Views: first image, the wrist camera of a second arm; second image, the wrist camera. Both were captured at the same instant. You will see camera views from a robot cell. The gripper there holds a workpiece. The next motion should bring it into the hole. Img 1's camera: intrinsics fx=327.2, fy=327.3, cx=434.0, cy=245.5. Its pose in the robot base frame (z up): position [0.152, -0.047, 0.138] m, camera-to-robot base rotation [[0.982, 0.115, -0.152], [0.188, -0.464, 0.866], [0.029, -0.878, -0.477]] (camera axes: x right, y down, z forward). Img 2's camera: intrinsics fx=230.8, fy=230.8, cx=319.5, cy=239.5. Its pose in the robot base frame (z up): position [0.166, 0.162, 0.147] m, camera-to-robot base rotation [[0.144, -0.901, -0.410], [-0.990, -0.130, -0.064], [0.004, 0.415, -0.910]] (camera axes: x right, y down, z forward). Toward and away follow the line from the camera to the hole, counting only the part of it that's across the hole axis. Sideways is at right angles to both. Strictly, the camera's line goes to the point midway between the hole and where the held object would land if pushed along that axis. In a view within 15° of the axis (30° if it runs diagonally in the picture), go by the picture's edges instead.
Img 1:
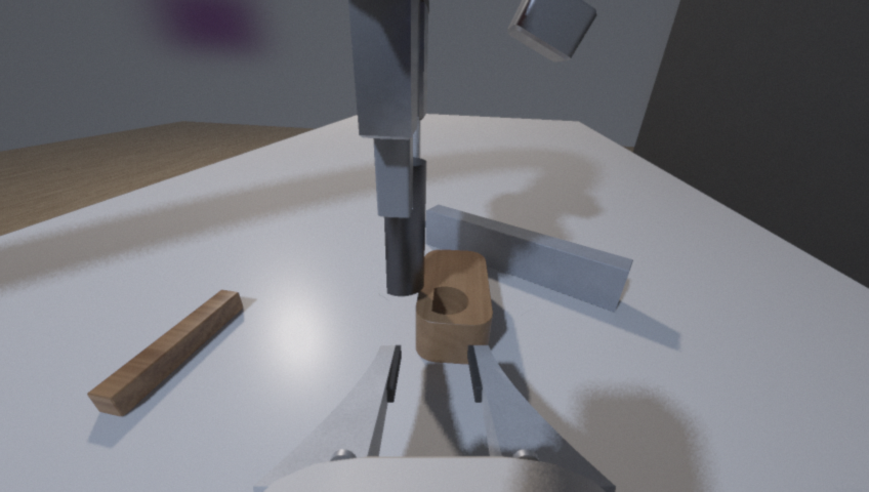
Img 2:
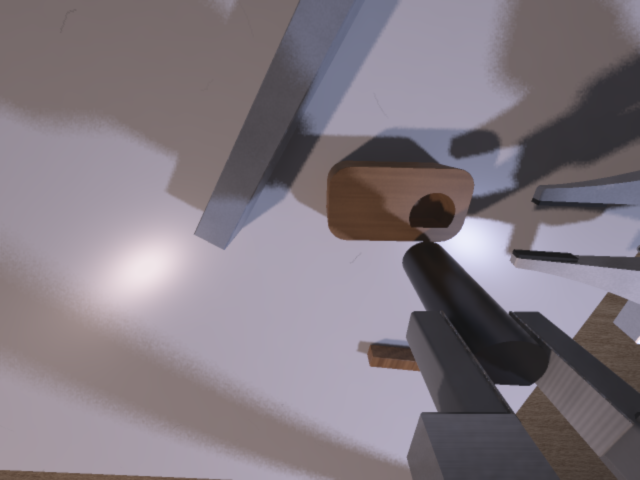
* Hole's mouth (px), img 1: [446, 299]
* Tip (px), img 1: [402, 284]
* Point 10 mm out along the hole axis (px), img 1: [447, 284]
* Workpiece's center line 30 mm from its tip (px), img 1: [401, 233]
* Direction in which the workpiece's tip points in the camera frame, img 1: [-0.03, 0.90, 0.43]
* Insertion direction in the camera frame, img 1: [-0.03, 0.88, 0.48]
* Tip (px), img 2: [423, 260]
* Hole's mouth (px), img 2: [432, 215]
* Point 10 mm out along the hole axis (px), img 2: [440, 221]
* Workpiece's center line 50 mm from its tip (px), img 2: [474, 328]
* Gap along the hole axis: 7 mm
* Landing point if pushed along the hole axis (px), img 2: [419, 254]
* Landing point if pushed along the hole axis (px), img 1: [402, 294]
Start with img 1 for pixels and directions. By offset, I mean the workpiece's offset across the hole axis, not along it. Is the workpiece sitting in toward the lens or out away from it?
out
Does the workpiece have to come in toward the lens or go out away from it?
in
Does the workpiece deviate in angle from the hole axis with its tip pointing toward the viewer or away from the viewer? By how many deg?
Toward, 3 deg
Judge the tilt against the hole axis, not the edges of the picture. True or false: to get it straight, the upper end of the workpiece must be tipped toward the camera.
True
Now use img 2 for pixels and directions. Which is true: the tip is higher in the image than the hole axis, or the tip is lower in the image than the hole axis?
Lower
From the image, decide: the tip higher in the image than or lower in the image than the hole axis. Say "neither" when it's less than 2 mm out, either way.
Lower
